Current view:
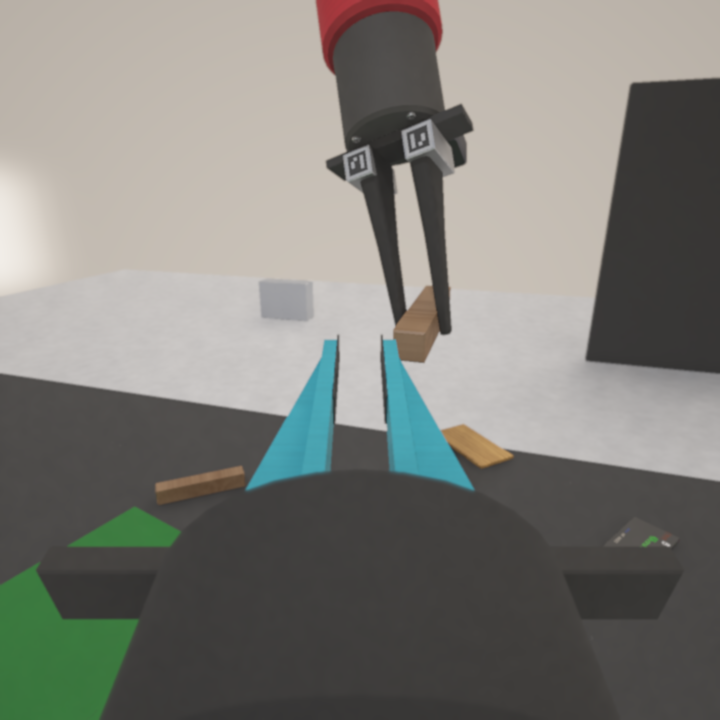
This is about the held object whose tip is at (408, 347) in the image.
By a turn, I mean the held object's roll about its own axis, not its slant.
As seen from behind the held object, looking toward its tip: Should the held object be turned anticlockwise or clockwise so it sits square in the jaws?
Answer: clockwise
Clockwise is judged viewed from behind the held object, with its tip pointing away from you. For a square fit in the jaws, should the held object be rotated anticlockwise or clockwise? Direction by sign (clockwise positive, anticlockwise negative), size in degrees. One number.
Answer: 18
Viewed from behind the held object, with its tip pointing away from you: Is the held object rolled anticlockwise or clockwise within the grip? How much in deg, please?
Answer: anticlockwise, 18°
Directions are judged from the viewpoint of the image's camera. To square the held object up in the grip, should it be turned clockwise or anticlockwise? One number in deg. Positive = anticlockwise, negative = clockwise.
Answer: 18
